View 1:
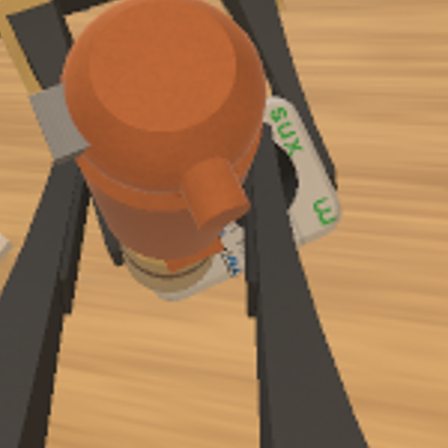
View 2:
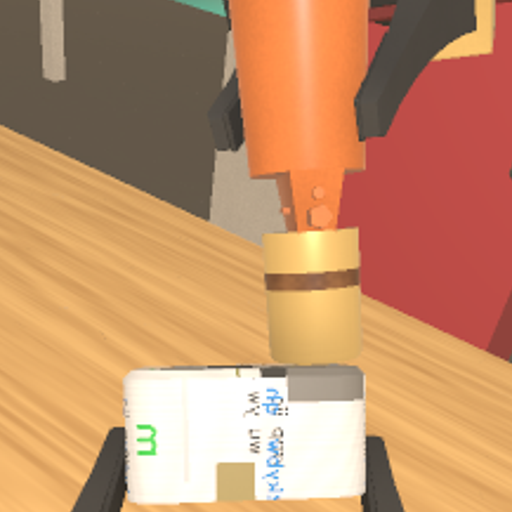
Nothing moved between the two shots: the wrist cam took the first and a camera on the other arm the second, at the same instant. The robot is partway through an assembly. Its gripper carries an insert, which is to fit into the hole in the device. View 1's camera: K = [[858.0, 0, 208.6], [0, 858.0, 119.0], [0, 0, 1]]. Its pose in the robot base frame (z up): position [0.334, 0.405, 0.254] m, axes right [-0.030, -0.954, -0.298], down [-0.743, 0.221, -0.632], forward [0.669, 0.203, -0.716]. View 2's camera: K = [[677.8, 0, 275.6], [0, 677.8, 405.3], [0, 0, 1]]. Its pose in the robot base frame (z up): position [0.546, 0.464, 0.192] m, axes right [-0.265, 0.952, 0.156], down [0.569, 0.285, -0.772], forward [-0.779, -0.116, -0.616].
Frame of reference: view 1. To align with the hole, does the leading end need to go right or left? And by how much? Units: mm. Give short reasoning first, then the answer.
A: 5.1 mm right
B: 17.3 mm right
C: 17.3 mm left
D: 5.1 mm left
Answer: Leading end at [168, 247], hole at [252, 181]
Gap along the axis ≈ 1.8 mm
Pushed straight in, it lands at [168, 248]
Its miss has a component of 83.9 px left
Scale that way ≈ 4.84 px/mm
Offset = 83.9 / 4.84 = 17.3 mm
So: B
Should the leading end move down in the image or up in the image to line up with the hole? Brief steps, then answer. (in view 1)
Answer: Leading end at [168, 247], hole at [252, 181]
Gap along the axis ≈ 1.8 mm
Pushed straight in, it lands at [168, 248]
Its miss has a component of 67.4 px down in the image
Scale that way ≈ 4.85 px/mm
Offset = 67.4 / 4.85 = 13.9 mm
So: Up
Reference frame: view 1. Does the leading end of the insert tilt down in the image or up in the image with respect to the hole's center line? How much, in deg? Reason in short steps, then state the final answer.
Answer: Leading end at [168, 247]
50 mm back along its center line: [166, 163]
If it were straight, that would be at [169, 224]
The difference has a component of 61.2 px up in the image
At about 6.78 px/mm, that's 61.2 / 6.78 = 9.0 mm
Its back end leans asin(9.0 / 50) = 10° that way, so its leading end points down in the image
So: Down, 10°
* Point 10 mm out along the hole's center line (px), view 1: [257, 173]
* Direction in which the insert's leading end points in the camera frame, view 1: [-0.03, 0.39, 0.92]
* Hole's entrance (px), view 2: [210, 367]
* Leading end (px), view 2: [316, 356]
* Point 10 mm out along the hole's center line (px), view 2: [208, 315]
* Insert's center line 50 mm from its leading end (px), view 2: [302, 89]
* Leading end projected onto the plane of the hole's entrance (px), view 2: [316, 364]
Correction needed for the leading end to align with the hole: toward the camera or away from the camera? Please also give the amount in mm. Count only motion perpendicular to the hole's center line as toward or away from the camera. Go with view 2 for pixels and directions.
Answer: Toward, 7.2 mm
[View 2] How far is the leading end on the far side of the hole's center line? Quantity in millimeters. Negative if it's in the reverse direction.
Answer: 7.2
